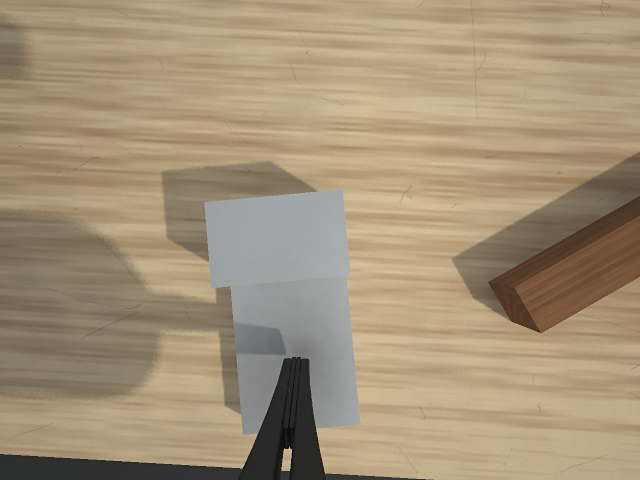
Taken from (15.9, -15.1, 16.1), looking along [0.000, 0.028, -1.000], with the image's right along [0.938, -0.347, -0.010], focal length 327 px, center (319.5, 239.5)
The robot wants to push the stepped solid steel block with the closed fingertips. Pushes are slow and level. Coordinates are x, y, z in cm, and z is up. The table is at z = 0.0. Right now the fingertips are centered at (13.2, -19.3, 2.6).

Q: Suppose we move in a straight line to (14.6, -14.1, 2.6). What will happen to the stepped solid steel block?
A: It slides along with almost no turn.
